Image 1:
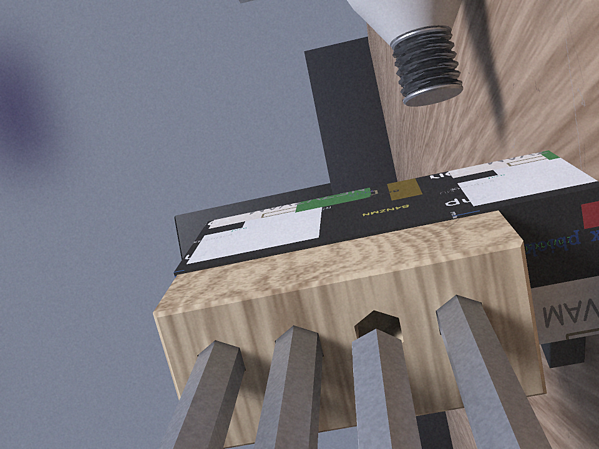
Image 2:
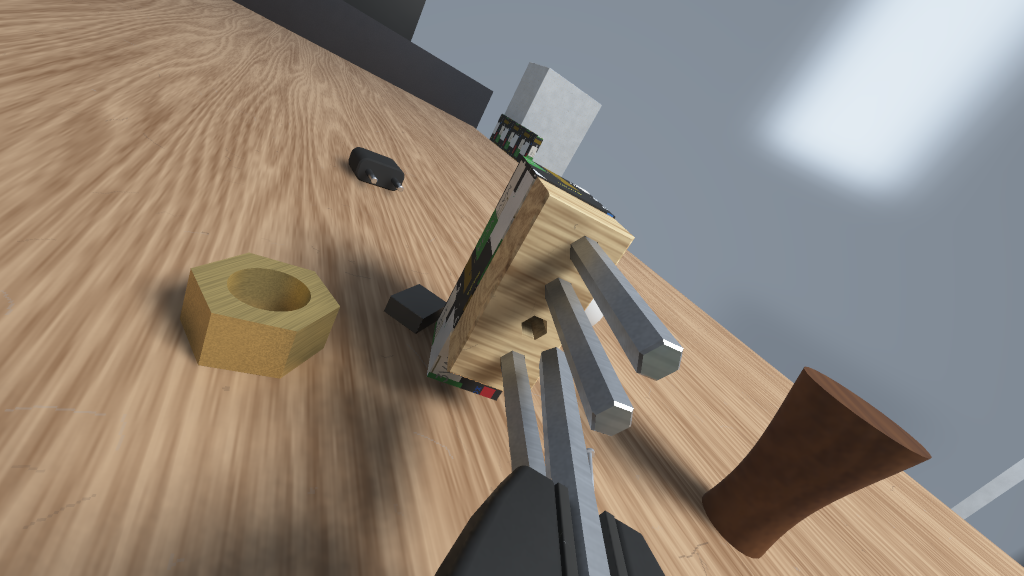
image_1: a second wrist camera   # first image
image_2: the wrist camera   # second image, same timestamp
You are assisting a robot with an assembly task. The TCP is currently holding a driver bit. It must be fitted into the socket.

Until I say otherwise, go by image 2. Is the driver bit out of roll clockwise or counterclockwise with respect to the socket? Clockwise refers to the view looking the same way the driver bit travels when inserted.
clockwise
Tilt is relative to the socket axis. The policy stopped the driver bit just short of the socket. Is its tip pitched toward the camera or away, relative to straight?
Its tip is pitched away from the camera.
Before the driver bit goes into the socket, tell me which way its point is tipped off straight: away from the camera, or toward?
Away
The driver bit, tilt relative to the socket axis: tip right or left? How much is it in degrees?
right, 5 degrees
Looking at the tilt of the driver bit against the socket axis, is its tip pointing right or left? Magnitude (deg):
right, 5 degrees
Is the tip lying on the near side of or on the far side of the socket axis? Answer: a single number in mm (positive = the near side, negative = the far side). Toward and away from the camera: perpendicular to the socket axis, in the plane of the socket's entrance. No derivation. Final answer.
-2.1
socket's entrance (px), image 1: (378, 333)
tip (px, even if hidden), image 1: (376, 351)
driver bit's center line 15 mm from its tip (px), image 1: (385, 420)
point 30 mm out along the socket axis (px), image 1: (391, 441)
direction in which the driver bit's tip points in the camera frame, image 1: [0.03, -0.39, 0.92]
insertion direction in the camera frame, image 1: [0.05, -0.27, 0.96]
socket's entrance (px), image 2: (534, 328)
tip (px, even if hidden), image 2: (553, 359)
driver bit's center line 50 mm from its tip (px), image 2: (578, 562)
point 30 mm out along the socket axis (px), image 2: (553, 403)
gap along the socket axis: 12.8 mm
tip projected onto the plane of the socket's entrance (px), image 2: (545, 331)
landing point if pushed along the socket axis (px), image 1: (372, 314)
